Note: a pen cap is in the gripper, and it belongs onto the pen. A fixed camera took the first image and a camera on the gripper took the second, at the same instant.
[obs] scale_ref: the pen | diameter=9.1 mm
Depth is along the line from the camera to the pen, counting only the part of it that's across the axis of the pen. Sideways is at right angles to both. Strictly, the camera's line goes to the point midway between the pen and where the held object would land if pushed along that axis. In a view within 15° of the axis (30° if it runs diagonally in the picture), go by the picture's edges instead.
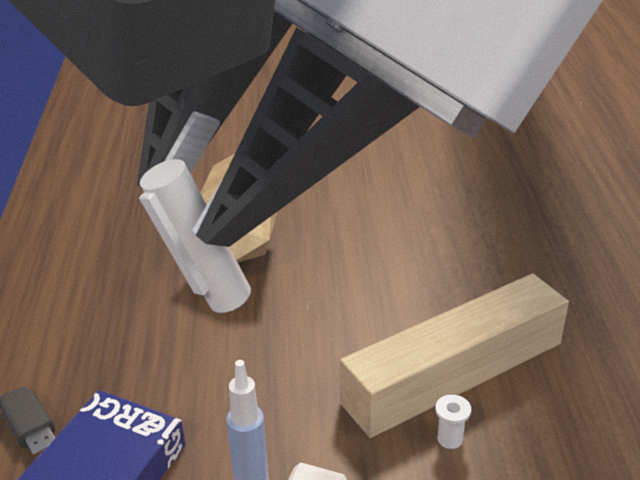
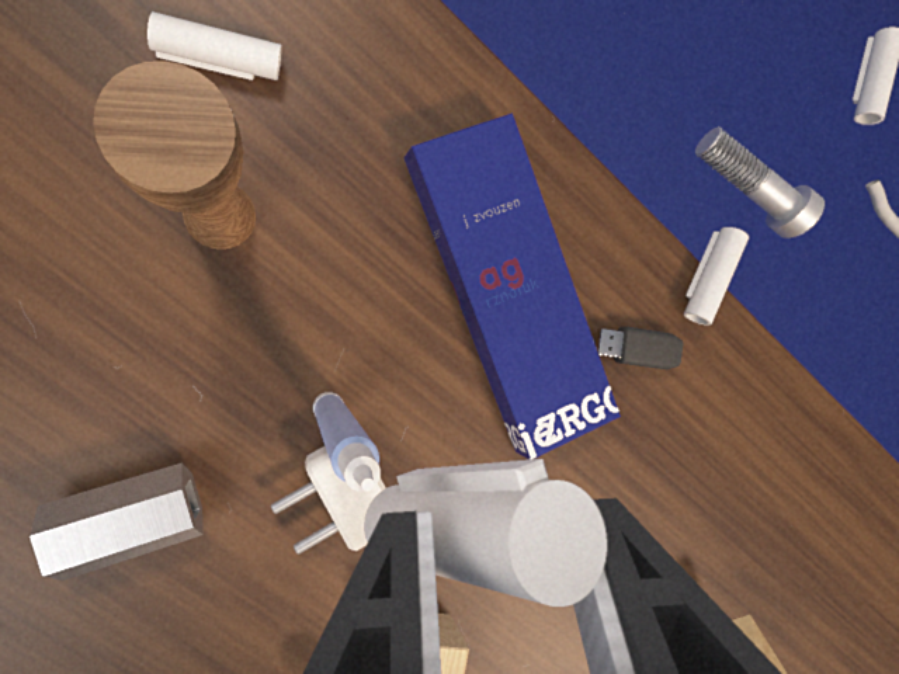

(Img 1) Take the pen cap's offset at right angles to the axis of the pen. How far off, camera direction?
2 mm too far from the camera.

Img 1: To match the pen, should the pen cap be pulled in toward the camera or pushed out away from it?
Pulled in

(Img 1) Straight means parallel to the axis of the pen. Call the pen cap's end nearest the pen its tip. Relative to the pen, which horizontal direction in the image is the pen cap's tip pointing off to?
Right

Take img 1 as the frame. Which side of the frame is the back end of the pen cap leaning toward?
Left

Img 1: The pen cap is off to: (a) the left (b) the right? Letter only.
a

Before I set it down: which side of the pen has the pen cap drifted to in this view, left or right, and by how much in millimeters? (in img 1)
Left, 1 millimeter
